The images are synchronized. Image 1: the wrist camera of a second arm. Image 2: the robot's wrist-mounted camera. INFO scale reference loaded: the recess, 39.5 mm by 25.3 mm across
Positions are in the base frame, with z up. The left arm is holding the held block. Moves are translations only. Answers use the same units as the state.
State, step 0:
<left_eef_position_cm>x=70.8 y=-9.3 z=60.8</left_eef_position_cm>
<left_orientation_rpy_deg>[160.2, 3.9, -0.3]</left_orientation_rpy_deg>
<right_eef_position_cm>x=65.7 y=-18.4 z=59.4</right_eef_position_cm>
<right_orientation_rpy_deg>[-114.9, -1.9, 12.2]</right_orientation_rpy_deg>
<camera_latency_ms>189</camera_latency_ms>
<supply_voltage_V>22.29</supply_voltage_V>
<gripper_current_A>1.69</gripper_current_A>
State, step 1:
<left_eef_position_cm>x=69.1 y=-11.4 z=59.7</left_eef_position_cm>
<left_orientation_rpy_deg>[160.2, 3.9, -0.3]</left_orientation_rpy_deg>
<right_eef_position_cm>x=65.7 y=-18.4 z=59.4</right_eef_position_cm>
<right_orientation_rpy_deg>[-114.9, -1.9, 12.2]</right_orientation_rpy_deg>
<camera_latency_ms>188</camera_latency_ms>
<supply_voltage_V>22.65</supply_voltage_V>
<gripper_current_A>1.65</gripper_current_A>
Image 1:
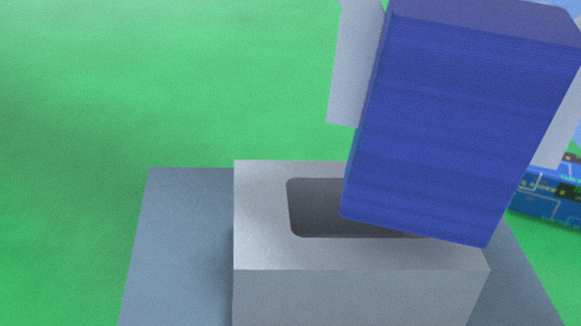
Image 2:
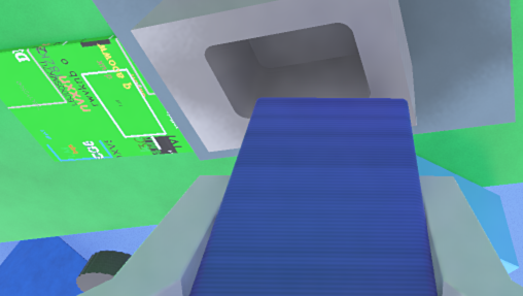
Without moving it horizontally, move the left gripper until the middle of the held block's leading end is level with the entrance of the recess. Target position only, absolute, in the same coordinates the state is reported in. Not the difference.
x=69.1 y=-11.4 z=58.6

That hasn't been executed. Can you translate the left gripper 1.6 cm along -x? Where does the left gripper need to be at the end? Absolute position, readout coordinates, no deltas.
x=67.5 y=-11.4 z=59.7

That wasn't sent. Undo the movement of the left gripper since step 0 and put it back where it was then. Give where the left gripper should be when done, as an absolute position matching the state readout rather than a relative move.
x=70.8 y=-9.3 z=60.8
